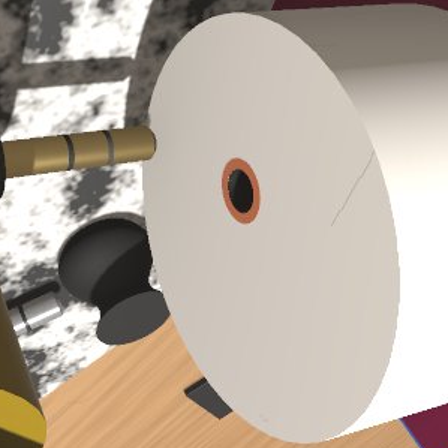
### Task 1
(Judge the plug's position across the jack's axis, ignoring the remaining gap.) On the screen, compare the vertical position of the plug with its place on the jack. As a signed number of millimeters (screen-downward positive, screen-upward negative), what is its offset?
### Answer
-10 mm
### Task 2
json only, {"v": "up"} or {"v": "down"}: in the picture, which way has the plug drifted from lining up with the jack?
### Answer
{"v": "up"}
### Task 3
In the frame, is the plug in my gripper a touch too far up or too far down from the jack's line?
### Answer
up
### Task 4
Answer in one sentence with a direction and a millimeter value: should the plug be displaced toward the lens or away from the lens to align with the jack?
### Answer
It should be displaced 24 mm toward the lens.
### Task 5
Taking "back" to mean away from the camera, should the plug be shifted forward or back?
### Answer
forward
